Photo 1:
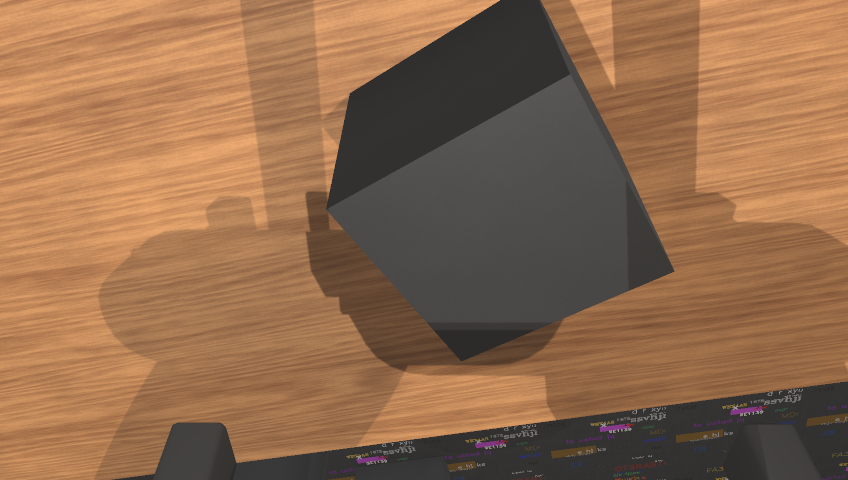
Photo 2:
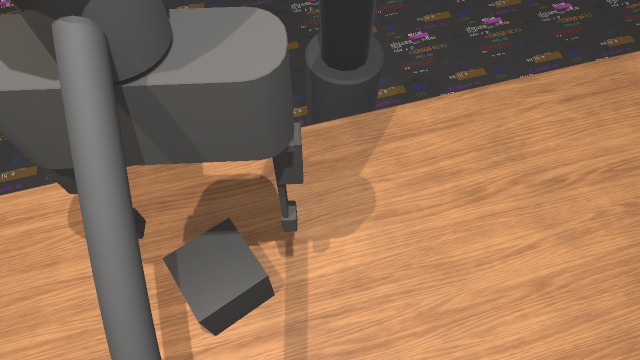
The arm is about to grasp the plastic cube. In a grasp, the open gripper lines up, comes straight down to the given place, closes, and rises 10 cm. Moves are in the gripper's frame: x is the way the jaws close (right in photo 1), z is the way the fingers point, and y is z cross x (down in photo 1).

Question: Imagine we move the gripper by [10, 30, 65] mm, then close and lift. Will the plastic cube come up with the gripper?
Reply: No.
